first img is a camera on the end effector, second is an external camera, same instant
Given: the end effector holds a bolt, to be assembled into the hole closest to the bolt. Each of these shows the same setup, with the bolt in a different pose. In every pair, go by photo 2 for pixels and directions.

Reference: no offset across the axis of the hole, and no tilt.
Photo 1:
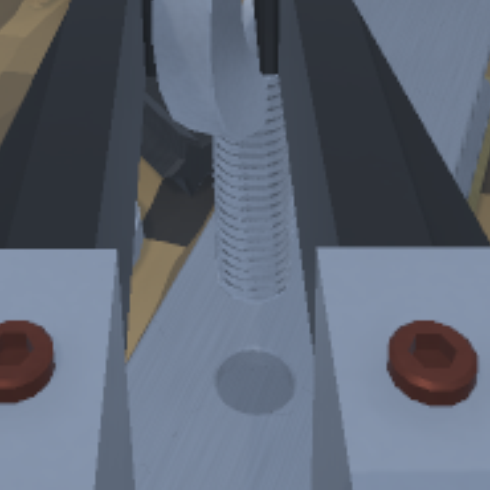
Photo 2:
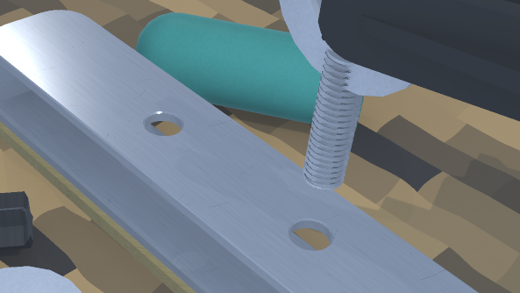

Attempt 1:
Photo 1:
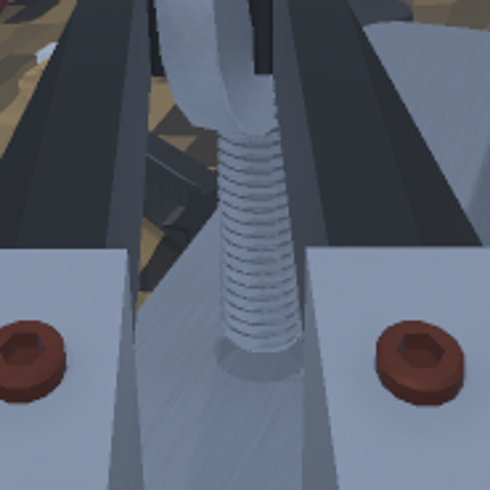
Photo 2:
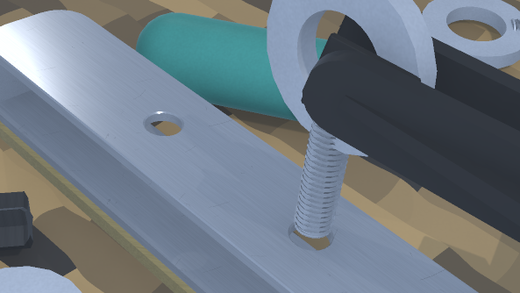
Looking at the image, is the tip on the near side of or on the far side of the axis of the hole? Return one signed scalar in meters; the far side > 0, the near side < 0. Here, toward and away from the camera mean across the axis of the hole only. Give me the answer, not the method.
0.000
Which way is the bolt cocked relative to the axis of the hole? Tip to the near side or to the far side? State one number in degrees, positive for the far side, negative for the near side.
-0.1

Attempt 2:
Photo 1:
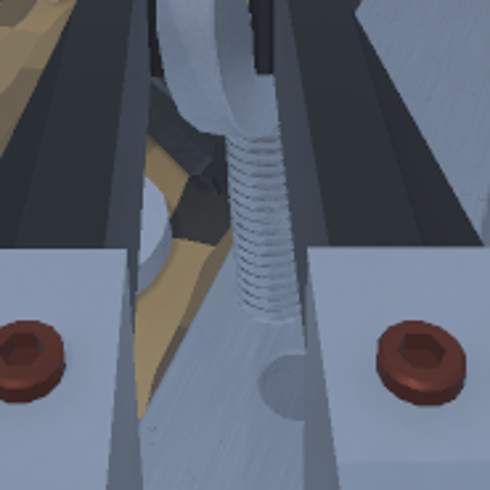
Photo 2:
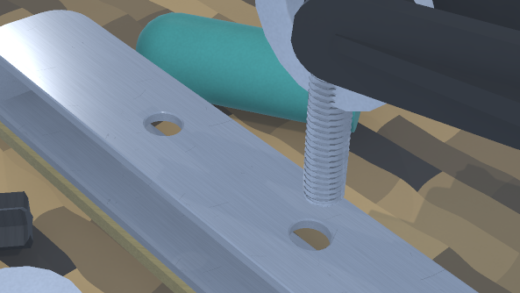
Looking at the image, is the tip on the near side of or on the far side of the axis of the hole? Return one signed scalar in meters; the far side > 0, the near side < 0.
-0.004
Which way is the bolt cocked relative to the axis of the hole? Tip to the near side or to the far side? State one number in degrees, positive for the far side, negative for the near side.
+1.3

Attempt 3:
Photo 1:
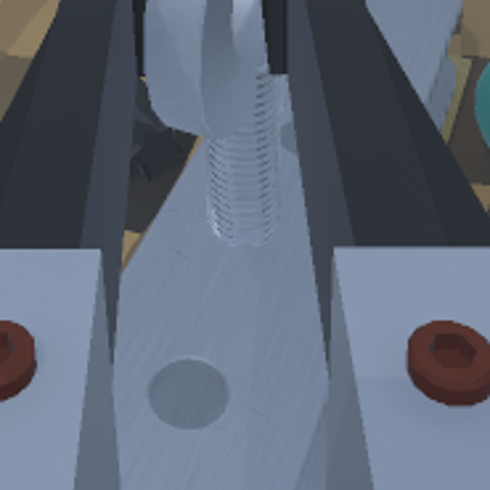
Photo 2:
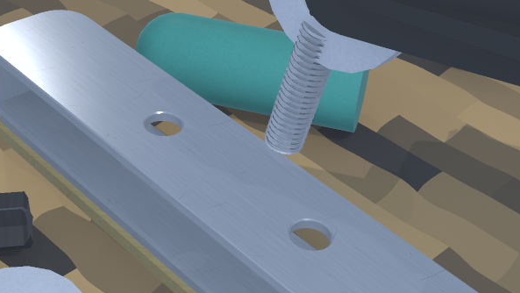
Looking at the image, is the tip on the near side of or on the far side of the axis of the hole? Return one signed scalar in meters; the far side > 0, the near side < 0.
+0.011
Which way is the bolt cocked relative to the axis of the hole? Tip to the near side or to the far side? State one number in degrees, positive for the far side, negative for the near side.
+2.2
